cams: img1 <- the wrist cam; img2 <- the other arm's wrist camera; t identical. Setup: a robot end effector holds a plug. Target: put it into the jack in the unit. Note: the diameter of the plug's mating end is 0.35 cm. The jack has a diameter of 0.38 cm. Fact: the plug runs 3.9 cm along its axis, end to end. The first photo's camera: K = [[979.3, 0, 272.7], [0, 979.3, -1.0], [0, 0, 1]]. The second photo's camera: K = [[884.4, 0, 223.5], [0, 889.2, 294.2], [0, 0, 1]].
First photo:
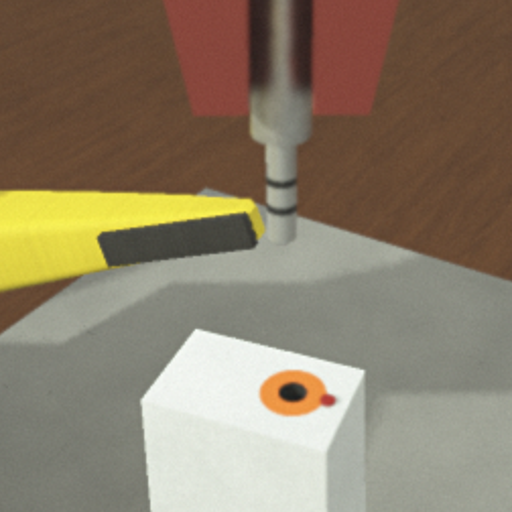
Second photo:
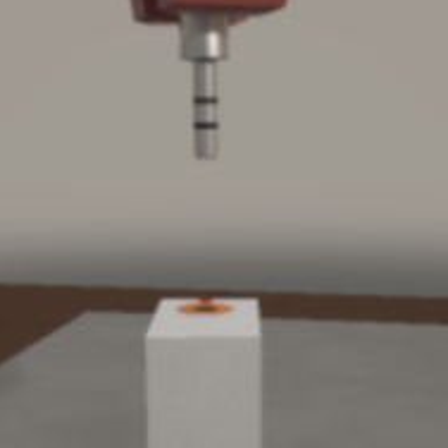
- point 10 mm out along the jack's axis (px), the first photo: (290, 325)
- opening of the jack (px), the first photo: (292, 392)
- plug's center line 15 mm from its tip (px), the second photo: (204, 51)
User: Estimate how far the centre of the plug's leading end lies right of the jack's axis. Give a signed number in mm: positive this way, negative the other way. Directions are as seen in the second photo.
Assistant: +0.5
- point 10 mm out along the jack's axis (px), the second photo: (204, 242)
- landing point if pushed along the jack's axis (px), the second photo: (208, 309)
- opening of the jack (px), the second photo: (204, 309)
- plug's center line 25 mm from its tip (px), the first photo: (281, 43)
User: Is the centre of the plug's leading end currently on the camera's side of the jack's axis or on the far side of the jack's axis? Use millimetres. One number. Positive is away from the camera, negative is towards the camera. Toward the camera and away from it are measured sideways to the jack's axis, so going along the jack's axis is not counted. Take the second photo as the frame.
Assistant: -0.6
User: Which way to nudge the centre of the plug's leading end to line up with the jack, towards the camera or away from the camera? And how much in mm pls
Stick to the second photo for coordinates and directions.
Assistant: away, 0.6 mm
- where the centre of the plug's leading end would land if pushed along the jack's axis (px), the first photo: (286, 394)
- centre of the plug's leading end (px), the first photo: (281, 239)
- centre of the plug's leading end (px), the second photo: (206, 158)
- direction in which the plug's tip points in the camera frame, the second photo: [0.02, 0.98, 0.17]
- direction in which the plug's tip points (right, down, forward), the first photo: [0.01, 0.95, 0.31]
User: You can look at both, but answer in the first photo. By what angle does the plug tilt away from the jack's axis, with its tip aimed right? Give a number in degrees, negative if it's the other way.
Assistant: -1
